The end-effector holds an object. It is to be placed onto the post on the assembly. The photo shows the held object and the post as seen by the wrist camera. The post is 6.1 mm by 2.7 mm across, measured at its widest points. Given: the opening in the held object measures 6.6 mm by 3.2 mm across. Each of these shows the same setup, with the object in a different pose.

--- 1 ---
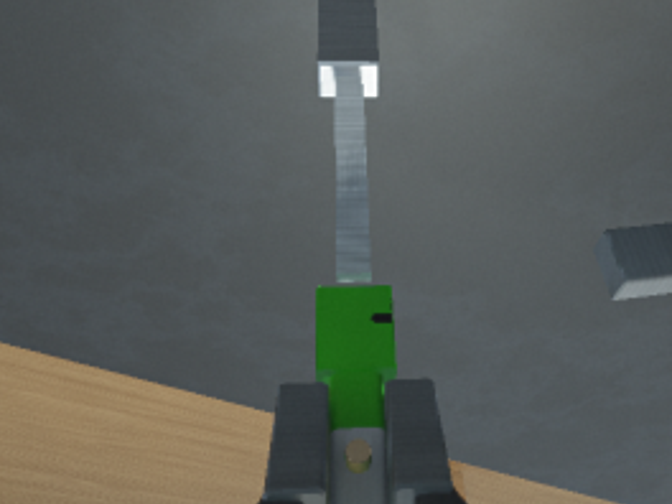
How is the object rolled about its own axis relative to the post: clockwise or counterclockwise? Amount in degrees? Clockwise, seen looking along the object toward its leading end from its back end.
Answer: 0 degrees

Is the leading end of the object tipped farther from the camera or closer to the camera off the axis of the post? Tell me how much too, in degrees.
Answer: 0 degrees

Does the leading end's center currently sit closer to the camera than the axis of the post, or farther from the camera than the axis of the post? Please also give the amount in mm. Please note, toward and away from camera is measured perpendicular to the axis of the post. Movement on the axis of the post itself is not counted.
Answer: 0.0 mm

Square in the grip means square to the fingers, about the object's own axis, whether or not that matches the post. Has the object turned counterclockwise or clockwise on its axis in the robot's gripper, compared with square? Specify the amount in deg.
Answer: 0 degrees
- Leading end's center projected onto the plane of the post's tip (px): (353, 277)

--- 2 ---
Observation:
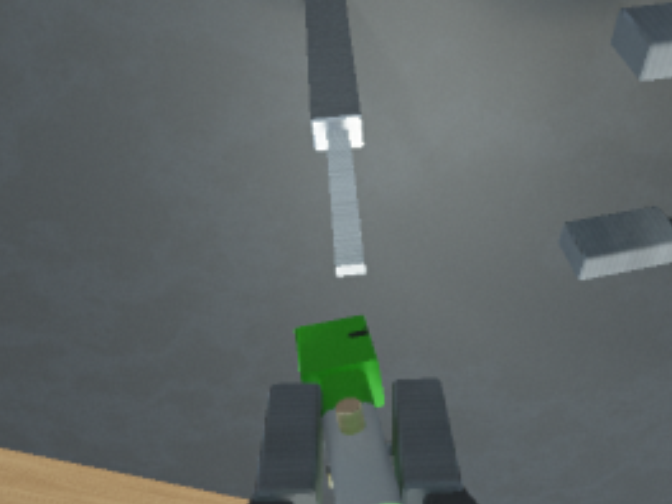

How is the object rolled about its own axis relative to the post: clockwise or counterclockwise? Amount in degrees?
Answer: 1 degree counterclockwise

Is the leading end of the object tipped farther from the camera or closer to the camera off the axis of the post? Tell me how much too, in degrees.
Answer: 18 degrees farther

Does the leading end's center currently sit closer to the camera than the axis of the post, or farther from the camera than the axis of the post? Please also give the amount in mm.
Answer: 5.1 mm closer

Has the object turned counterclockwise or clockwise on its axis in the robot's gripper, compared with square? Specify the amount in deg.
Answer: 7 degrees counterclockwise
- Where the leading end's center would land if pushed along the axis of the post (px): (327, 253)

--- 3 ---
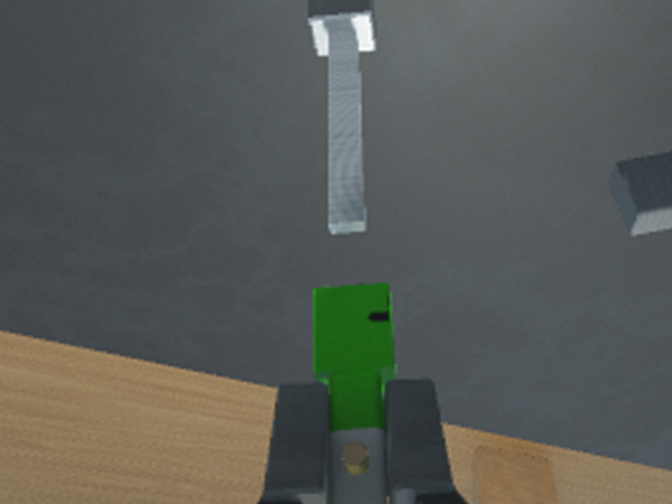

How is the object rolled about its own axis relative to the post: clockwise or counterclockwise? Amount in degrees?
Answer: 3 degrees clockwise

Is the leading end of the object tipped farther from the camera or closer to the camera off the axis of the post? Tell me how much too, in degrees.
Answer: 1 degree closer

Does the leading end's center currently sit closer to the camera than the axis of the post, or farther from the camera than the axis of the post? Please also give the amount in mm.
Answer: 7.7 mm farther

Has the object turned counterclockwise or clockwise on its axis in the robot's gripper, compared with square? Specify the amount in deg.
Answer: 5 degrees counterclockwise
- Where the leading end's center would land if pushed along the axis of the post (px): (352, 254)
